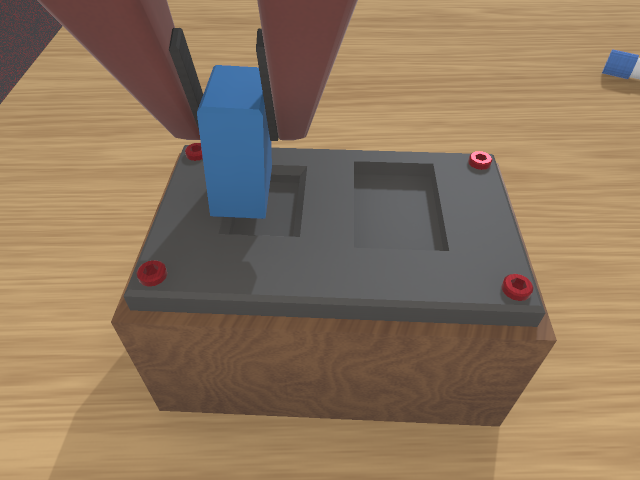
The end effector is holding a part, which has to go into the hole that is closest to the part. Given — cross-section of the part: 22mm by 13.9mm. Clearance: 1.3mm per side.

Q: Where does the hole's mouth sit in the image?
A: x=266, y=197
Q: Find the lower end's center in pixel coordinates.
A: x=243, y=193
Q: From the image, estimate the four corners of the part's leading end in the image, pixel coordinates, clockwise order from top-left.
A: x=225, y=169, x=268, y=172, x=262, y=218, x=214, y=216
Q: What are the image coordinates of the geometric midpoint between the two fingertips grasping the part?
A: x=241, y=132
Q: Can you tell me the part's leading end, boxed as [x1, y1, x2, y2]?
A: [214, 169, 268, 218]
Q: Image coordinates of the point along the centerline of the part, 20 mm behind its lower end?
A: x=238, y=128
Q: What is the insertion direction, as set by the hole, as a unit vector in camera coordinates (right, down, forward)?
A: [0.00, 0.69, 0.73]
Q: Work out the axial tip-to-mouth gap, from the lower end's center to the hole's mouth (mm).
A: 1.0
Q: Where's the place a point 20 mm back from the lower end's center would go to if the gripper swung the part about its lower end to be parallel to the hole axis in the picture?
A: x=233, y=130
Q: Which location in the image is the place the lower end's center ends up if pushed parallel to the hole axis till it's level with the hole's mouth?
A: x=243, y=195
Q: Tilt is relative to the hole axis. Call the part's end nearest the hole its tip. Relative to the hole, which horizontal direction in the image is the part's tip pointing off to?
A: Left
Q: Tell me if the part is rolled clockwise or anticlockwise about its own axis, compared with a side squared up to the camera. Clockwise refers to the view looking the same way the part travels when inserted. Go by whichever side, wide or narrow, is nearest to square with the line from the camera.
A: clockwise
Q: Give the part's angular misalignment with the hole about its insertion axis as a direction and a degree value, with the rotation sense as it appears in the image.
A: anticlockwise 2.5 deg
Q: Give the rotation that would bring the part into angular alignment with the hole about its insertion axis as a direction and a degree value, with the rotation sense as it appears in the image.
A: clockwise 2.5 deg
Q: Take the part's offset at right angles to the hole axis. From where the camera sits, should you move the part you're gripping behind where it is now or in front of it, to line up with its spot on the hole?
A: In front
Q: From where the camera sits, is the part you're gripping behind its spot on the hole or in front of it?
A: Behind
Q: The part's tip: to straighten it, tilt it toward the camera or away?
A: Away, by 2.0°.
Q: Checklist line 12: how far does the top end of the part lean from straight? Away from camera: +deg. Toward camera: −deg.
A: 2.0°
